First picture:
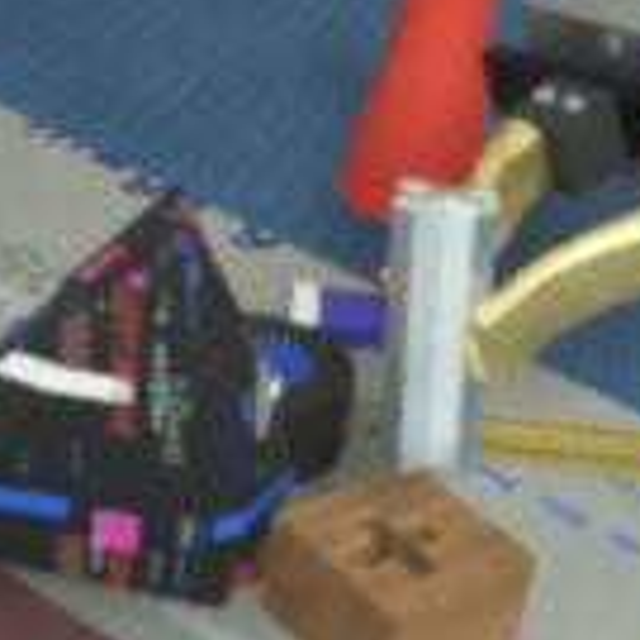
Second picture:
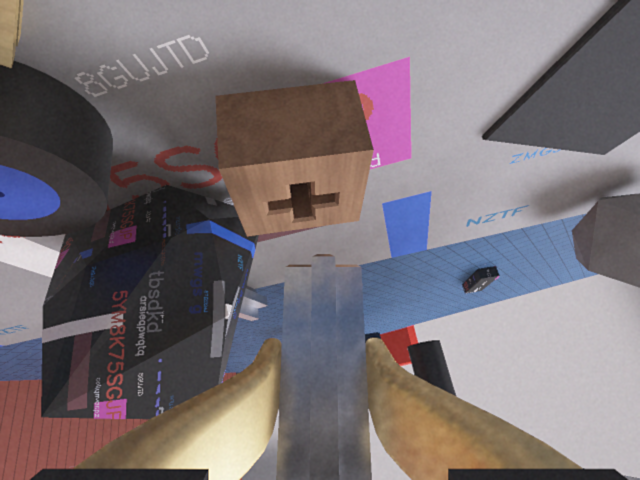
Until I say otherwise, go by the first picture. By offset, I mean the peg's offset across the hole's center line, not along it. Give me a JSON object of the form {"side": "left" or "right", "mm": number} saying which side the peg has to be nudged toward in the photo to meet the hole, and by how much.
{"side": "left", "mm": 3.0}

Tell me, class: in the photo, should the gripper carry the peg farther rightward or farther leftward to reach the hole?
It should carry it farther leftward.

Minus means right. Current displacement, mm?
-3.0 mm

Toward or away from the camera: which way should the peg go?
Away from the camera

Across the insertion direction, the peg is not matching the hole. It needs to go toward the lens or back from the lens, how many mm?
Back from the lens, 1.4 mm.

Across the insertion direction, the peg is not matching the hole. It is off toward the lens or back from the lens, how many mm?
Toward the lens, 1.4 mm.

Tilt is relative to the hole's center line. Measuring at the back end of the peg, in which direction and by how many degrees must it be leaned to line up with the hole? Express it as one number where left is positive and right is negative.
-6.5°

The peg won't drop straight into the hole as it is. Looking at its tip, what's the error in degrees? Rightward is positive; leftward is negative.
+6.5°

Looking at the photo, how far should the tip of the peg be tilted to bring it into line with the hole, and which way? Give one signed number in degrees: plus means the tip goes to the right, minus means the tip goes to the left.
-6.5°

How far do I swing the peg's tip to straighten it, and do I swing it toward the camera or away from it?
5.9°, away from the camera

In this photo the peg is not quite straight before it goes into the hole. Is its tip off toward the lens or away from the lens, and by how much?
Toward the lens, 5.9°

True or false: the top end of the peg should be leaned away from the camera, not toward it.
False
